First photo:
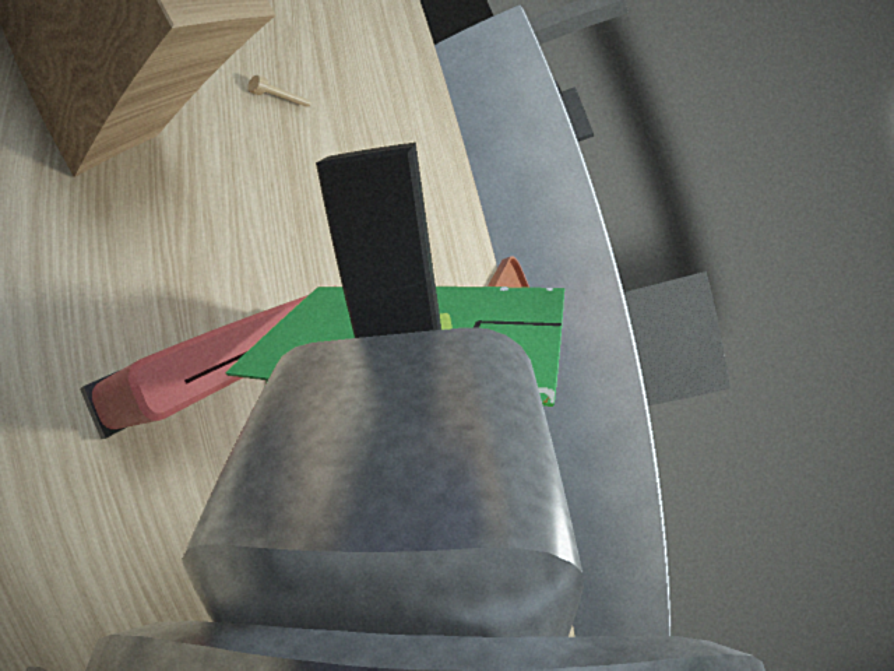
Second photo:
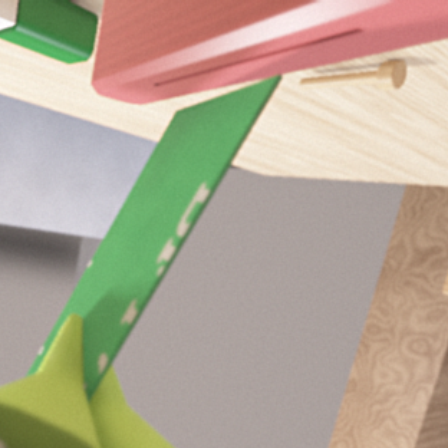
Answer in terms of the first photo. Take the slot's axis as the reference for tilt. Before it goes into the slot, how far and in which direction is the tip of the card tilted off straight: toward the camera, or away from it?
9° toward the camera

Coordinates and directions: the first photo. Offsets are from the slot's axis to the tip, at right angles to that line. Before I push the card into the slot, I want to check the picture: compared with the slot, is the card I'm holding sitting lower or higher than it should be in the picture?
higher

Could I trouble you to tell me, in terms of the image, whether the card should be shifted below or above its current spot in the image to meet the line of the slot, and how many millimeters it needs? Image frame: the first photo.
Below, 4.9 mm

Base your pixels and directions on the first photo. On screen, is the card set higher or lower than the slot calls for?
higher

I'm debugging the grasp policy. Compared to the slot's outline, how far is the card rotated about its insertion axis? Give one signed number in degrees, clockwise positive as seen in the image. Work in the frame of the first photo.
-14°

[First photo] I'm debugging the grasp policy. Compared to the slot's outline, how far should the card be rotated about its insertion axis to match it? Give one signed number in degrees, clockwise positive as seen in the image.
14°

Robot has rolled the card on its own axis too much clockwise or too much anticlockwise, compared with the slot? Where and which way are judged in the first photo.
anticlockwise

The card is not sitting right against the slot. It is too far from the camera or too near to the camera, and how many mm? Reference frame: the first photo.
Too far from the camera, by 9.2 mm.

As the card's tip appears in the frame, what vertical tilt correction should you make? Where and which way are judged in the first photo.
Tip tilted down

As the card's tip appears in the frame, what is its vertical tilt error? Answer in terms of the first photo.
Tip tilted up
